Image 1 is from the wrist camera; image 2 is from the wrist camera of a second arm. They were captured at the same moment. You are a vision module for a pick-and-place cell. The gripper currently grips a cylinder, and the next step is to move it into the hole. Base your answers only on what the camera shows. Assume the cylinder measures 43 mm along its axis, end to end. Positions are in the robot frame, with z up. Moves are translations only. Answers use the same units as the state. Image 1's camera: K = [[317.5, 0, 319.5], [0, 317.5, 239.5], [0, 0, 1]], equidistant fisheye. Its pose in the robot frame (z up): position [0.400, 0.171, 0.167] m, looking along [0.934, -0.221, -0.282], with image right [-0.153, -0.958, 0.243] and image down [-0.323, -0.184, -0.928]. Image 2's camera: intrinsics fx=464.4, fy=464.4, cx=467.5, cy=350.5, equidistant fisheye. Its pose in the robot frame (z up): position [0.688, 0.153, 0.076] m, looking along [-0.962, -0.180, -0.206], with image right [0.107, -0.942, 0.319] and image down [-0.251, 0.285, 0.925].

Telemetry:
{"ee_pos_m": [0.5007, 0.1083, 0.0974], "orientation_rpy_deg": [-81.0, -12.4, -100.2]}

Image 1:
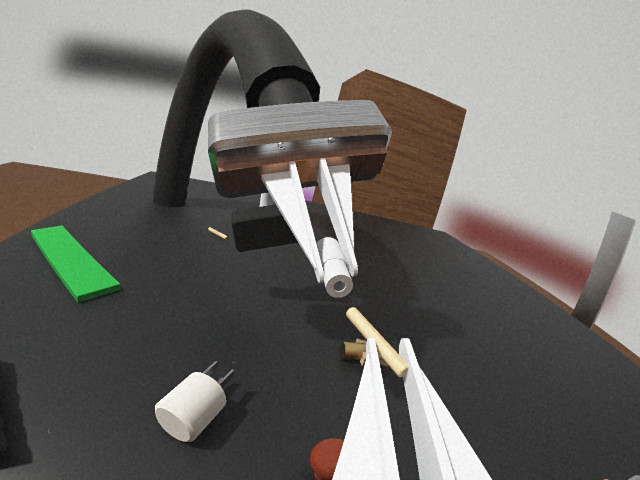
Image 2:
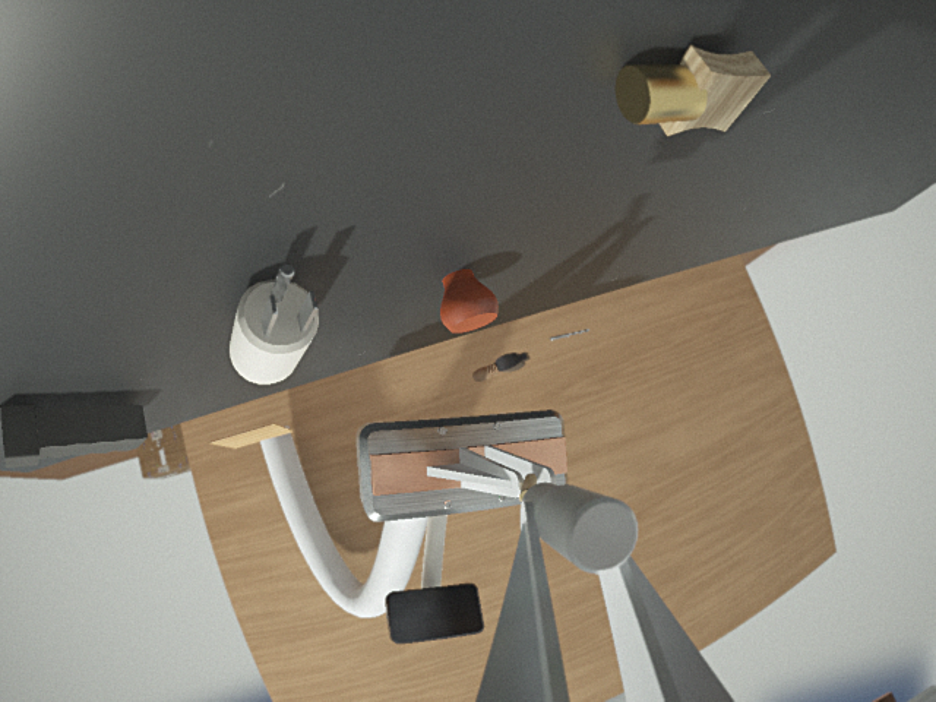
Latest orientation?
[-81.0, -12.4, -100.2]
